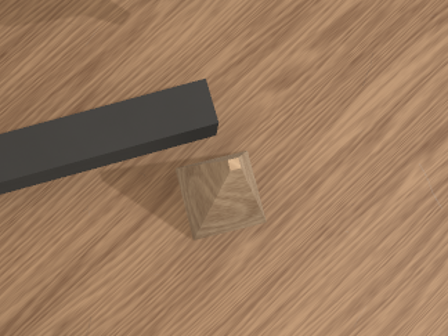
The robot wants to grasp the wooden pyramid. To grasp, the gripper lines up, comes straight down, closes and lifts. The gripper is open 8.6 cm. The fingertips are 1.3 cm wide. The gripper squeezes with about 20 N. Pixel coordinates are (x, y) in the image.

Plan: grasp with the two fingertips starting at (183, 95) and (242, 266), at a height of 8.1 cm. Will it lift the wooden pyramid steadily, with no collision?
Yes.
